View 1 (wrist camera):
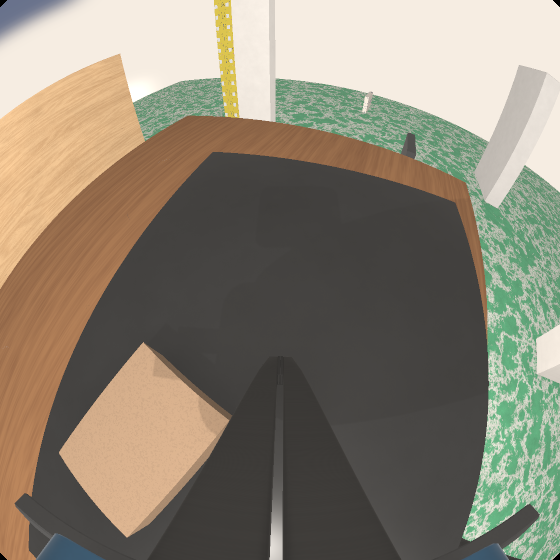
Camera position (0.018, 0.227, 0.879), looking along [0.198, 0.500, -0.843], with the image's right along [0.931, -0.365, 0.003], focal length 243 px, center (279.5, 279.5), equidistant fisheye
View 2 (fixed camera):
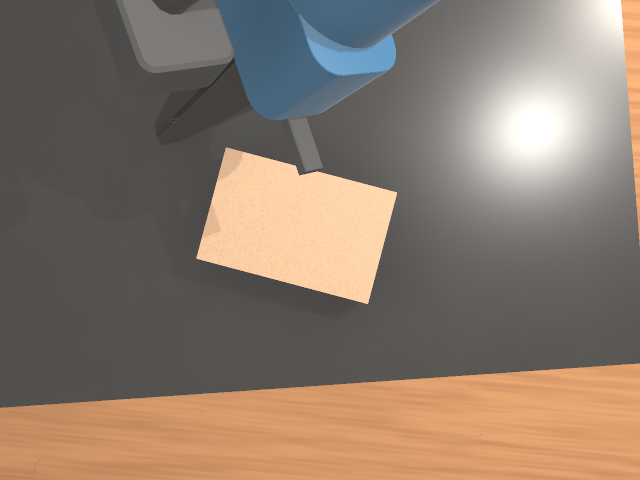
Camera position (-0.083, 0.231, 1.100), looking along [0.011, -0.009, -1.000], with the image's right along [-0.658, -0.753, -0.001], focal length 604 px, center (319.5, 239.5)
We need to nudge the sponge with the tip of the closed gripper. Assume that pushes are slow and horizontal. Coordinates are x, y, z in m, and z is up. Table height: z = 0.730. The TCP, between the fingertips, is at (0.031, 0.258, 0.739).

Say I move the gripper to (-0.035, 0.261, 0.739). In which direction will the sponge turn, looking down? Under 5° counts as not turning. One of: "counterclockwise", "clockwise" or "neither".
counterclockwise

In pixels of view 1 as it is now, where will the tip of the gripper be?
(175, 389)

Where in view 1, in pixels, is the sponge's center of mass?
(140, 444)

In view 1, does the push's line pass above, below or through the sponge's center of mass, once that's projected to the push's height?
Above it

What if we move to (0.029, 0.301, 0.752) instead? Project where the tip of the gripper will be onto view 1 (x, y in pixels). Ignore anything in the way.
(251, 291)
